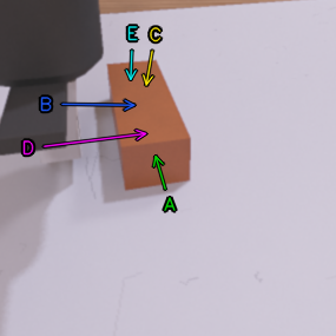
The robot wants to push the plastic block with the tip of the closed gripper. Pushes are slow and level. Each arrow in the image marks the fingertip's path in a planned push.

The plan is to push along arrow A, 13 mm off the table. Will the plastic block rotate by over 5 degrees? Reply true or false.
false
